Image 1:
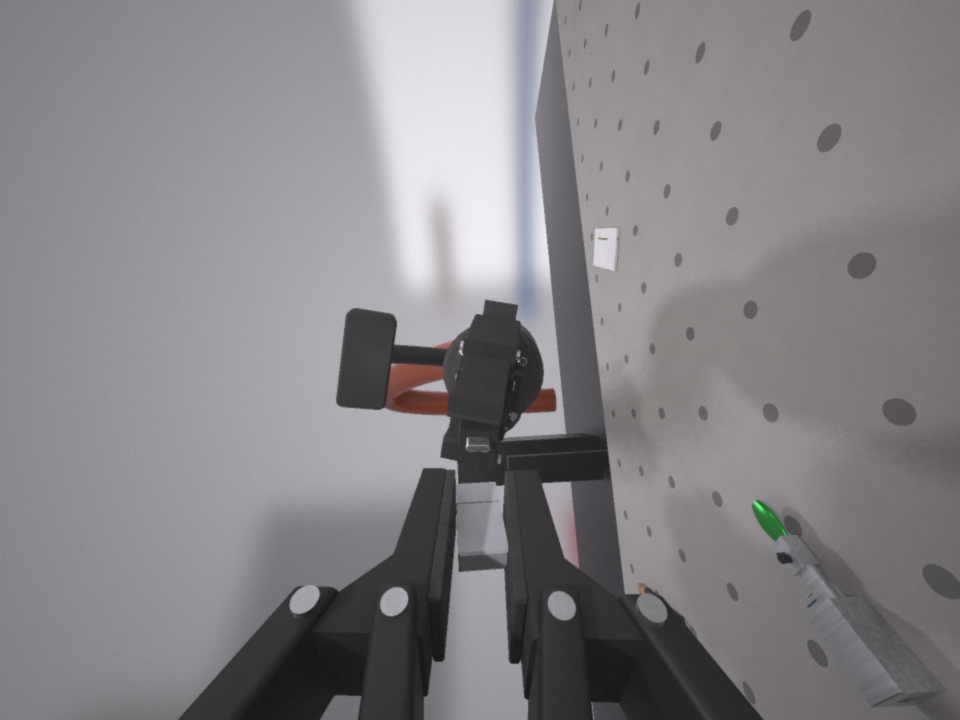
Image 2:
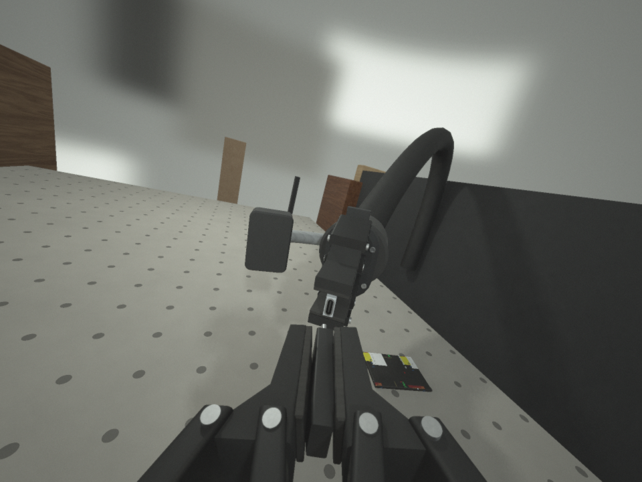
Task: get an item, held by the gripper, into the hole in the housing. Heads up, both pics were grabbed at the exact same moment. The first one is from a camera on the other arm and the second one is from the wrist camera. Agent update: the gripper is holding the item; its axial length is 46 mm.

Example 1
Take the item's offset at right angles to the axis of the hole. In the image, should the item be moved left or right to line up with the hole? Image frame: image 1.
Left
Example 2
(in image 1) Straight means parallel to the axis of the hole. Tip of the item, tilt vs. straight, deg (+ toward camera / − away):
7°
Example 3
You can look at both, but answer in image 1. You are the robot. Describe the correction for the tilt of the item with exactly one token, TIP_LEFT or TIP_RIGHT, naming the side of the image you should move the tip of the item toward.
TIP_RIGHT
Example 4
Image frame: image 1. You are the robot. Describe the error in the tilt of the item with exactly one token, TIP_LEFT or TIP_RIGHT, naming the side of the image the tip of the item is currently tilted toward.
TIP_LEFT
